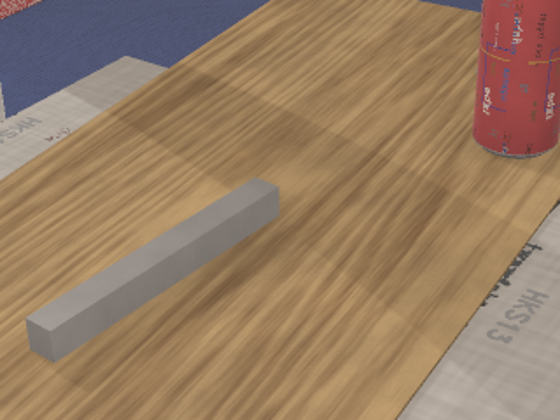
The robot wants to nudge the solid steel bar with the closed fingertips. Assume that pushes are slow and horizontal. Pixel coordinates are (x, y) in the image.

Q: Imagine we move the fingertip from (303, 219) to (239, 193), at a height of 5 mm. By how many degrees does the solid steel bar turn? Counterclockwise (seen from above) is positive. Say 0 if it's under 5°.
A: 23
